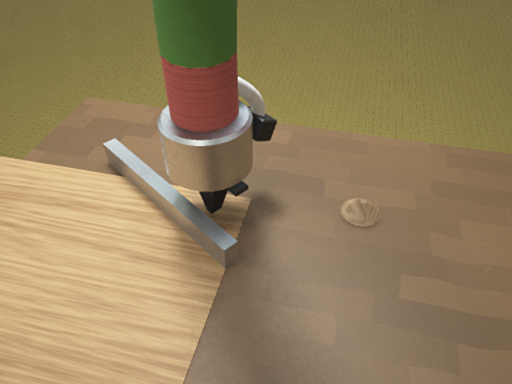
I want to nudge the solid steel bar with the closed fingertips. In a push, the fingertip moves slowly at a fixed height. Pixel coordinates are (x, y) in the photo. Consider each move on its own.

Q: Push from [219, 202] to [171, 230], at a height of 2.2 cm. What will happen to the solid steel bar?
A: It slides, and turns clockwise by about 20° (seen from above).

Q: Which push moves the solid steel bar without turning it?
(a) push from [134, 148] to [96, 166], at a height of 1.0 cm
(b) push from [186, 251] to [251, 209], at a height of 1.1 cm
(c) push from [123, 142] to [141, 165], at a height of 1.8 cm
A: (c)

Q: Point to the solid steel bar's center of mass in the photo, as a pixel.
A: [163, 195]
